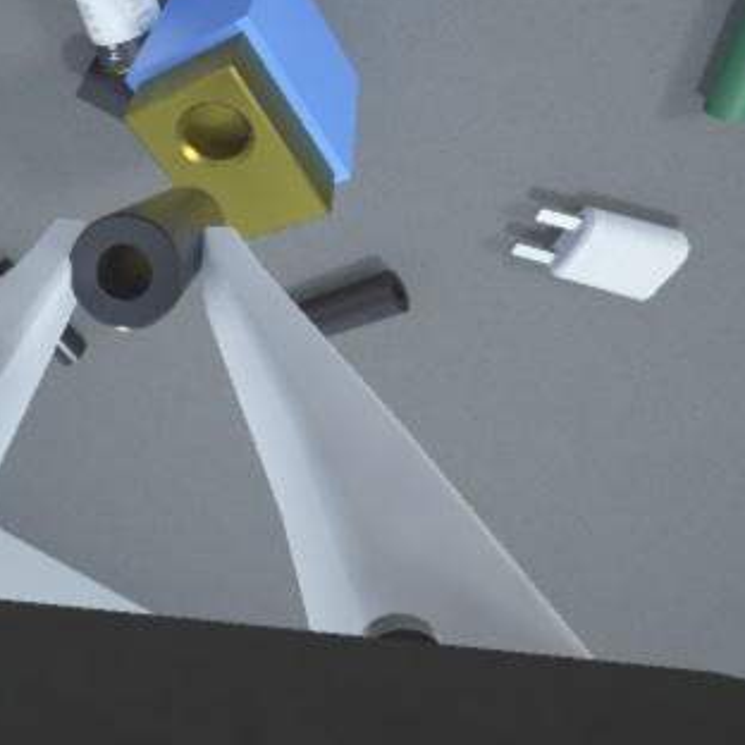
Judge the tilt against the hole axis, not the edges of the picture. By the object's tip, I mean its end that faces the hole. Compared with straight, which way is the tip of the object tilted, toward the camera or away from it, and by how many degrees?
Away from the camera, 34°
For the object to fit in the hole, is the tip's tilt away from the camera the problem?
Yes
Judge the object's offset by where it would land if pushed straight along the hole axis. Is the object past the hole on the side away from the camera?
Yes
